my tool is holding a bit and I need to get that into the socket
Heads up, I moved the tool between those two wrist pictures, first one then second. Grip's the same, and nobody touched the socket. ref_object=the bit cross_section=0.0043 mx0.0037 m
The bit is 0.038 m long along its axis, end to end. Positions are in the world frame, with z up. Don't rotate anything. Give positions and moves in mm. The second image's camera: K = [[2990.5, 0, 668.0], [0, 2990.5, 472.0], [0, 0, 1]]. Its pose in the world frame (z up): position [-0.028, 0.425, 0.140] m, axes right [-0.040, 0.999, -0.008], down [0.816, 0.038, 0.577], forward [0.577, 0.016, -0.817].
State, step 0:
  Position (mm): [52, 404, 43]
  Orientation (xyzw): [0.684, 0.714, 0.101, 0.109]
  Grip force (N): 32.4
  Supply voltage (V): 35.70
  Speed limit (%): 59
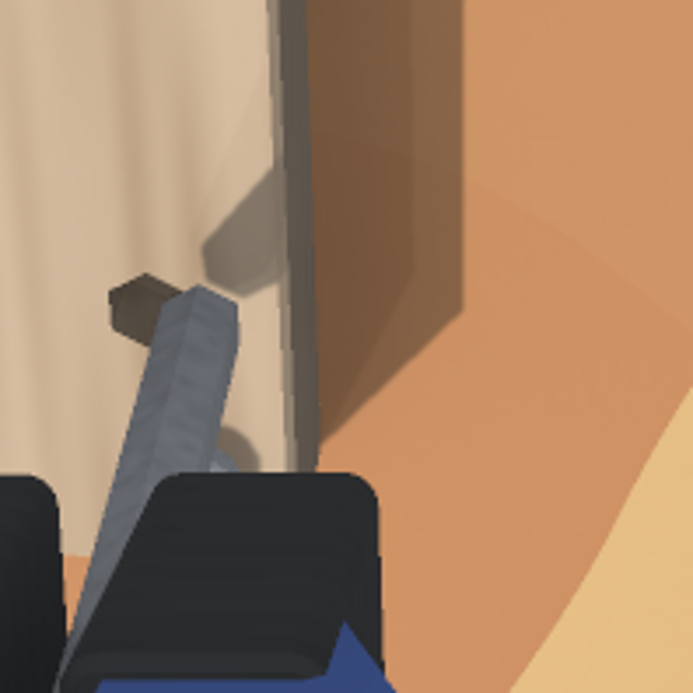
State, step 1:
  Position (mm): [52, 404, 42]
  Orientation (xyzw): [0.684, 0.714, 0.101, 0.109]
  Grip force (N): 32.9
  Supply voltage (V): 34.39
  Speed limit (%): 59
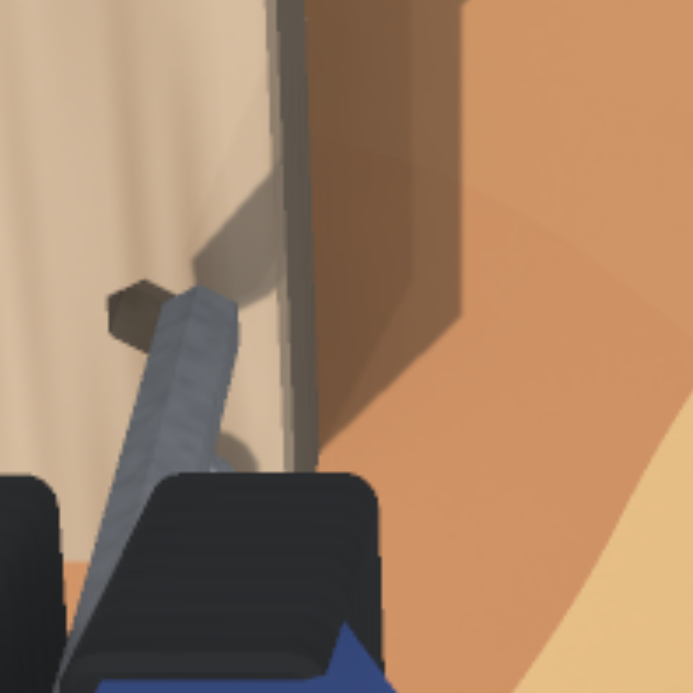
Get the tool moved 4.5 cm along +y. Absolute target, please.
[52, 449, 42]

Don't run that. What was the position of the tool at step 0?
[52, 404, 43]
